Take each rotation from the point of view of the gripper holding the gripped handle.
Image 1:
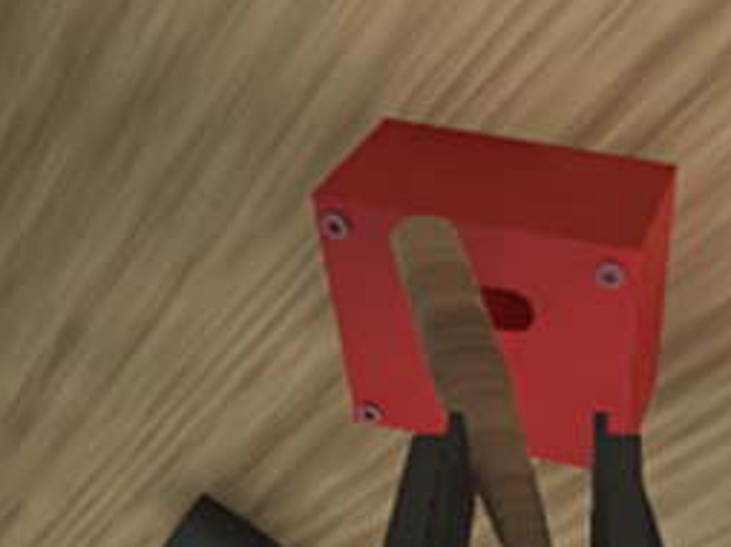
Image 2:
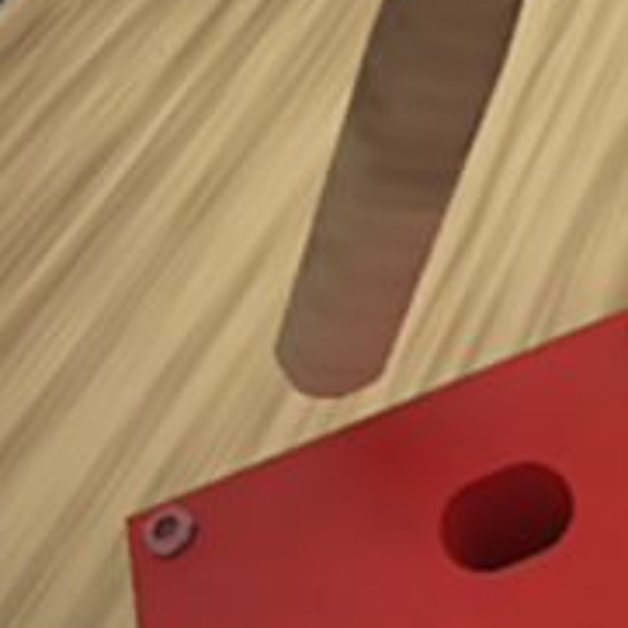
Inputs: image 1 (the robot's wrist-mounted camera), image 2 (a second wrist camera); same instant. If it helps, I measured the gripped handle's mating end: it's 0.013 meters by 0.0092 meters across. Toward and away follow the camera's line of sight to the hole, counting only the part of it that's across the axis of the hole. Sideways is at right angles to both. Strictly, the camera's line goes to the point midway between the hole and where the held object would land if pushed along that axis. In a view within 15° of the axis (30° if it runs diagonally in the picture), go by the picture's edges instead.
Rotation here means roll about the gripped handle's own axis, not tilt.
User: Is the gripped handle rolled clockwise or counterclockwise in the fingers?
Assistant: Clockwise

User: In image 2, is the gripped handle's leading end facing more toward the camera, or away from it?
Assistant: Away
